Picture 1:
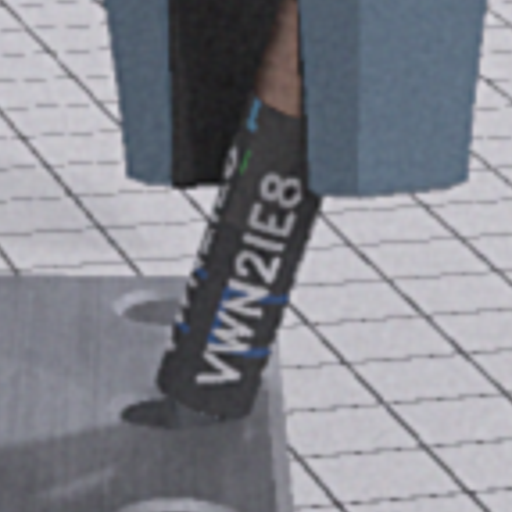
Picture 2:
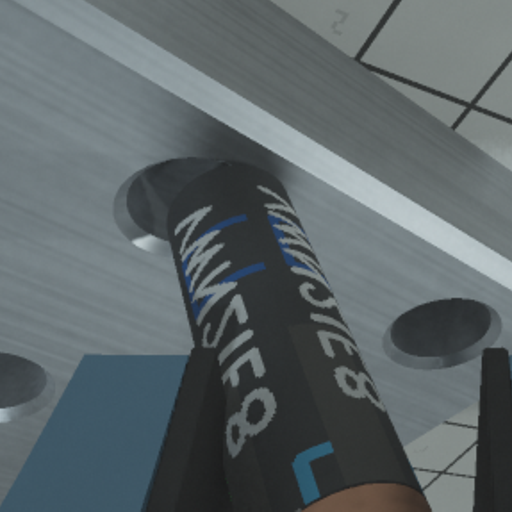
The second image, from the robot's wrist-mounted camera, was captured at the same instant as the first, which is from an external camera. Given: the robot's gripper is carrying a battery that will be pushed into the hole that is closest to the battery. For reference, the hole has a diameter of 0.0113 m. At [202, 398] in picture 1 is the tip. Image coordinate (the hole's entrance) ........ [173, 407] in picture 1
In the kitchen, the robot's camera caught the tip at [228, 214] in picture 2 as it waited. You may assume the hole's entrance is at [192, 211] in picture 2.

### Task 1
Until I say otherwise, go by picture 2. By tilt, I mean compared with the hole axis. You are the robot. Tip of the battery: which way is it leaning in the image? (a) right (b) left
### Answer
b
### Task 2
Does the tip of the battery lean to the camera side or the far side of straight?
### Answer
It leans to the far side, by 13°.
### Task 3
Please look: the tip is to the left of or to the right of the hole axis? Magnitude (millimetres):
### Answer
right, 3 mm
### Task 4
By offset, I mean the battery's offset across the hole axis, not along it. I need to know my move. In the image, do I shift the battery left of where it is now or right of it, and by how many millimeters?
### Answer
Left of it, 3 mm
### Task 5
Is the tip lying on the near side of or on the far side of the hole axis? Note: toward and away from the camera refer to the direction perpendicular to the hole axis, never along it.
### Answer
near side
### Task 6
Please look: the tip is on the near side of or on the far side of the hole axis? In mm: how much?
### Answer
near side, 1 mm
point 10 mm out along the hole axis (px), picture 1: [174, 315]
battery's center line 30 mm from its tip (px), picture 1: [292, 131]
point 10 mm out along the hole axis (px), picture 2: [187, 306]
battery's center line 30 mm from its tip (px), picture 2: [329, 507]
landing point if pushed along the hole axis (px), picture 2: [228, 201]
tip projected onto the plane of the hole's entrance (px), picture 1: [202, 412]
